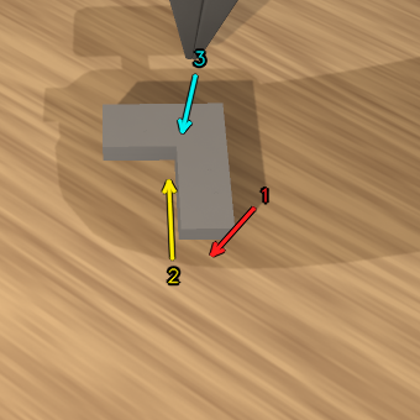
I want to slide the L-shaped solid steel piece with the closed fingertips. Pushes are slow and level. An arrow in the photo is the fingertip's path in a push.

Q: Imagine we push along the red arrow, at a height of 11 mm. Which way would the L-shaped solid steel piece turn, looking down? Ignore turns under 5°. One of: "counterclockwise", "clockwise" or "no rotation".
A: clockwise
